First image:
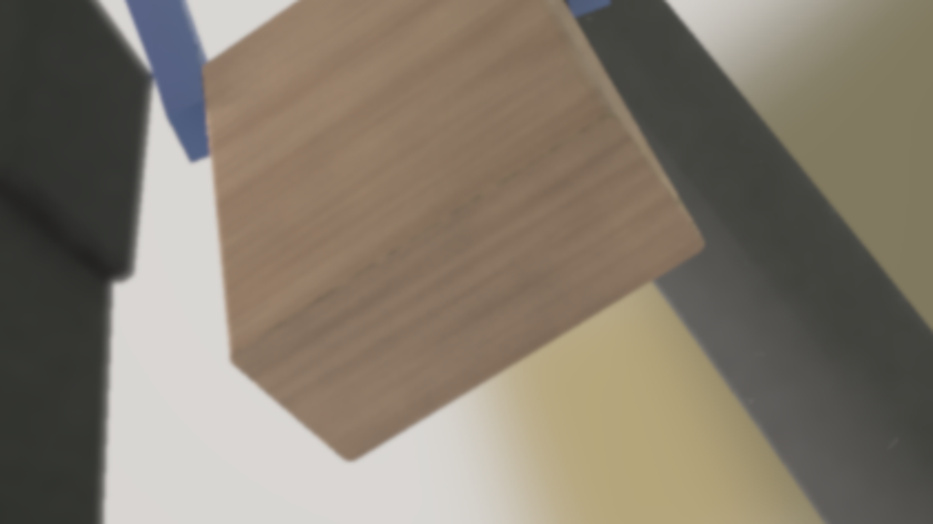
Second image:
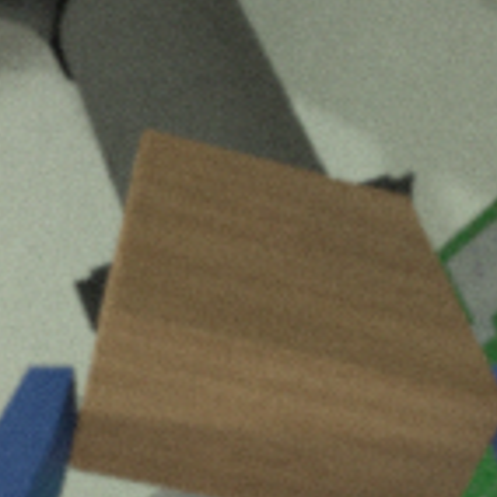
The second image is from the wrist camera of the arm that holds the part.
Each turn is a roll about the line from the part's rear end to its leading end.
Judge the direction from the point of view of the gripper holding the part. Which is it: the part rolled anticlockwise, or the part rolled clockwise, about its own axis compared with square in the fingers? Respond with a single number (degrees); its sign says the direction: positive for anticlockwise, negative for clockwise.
-15.9
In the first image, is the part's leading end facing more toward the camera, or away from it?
toward
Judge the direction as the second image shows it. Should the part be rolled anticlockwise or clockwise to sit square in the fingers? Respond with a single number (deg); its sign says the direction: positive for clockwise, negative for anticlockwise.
-15.9
